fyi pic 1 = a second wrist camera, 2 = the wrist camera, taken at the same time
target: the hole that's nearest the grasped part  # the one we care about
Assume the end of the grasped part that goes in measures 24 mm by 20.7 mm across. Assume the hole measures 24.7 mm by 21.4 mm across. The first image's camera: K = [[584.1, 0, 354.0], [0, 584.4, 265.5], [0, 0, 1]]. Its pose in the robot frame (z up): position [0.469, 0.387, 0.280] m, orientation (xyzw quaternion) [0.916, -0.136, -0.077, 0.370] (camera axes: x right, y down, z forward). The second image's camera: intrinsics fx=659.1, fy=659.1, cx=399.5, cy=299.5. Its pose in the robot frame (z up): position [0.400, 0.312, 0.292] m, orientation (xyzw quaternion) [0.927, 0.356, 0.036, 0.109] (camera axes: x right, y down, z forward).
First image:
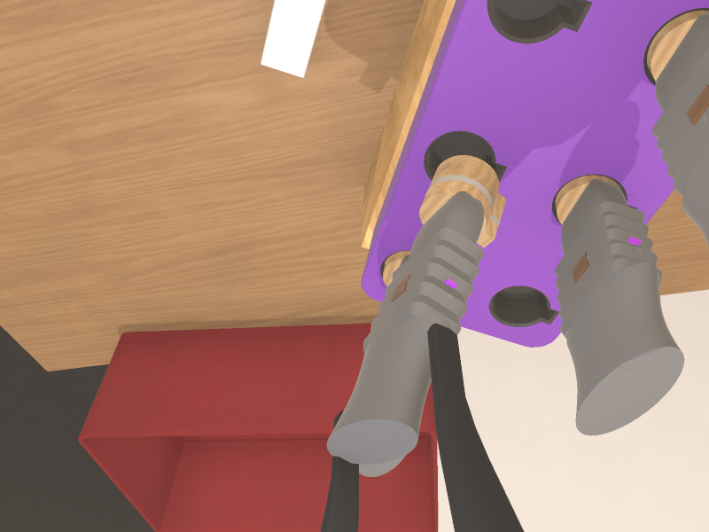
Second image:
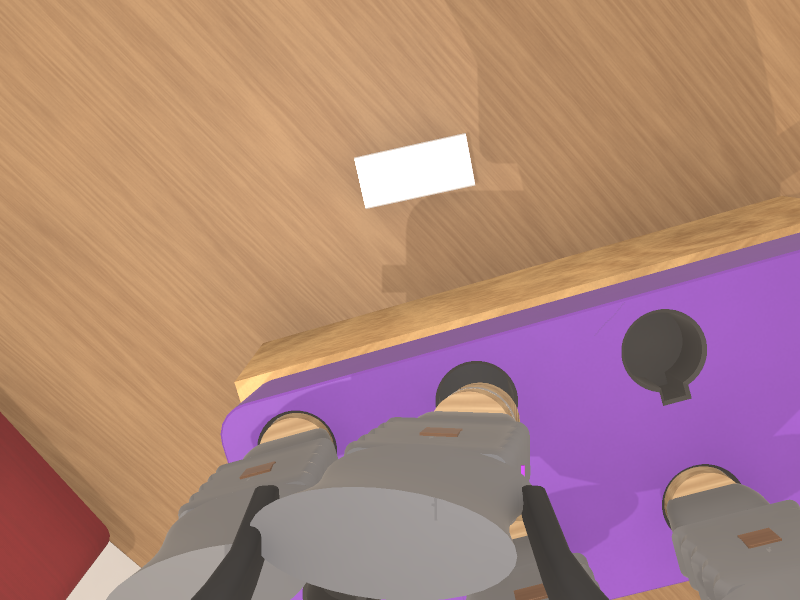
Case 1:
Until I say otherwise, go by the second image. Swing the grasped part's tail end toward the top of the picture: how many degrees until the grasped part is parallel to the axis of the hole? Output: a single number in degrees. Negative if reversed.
-5

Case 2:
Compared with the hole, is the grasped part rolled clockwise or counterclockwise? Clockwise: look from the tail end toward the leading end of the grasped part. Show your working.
Across its leading end, its midline runs from (446, 418) to (518, 421)
Matched to the hole, that would run from (447, 427) to (516, 412)
So it's rolled about 14° clockwise
Answer: clockwise

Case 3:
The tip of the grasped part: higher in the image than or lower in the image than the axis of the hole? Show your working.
Leading end at (481, 420), hole at (476, 401)
Gap along the axis ≈ 8.4 mm
Pushed straight in, it lands at (479, 412)
Its miss has a component of 10.5 px toward the bottom of the picture
Scale that way ≈ 3.47 px/mm
Offset = 10.5 / 3.47 = 3.0 mm
Answer: lower

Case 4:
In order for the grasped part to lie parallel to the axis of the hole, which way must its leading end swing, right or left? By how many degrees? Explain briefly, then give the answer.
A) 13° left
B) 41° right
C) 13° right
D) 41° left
Leading end at (481, 420)
50 mm back along its center line: (442, 465)
If it were straight, that would be at (500, 490)
The difference has a component of 57.8 px left
At about 5.11 px/mm, that's 57.8 / 5.11 = 11.3 mm
Its tail end leans asin(11.3 / 50) = 13° that way, so its leading end points right
Answer: A
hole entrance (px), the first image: (459, 162)
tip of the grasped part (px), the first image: (467, 179)
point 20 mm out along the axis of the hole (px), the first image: (456, 197)
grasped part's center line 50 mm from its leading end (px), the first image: (422, 300)
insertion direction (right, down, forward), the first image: [0.18, -0.66, 0.73]
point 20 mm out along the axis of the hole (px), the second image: (481, 420)
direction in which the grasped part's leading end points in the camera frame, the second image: [0.28, 0.00, 0.96]
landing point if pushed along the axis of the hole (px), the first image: (468, 165)

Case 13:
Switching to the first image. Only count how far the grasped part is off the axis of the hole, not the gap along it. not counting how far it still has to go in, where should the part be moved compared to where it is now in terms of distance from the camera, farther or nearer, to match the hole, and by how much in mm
nearer, 0.9 mm
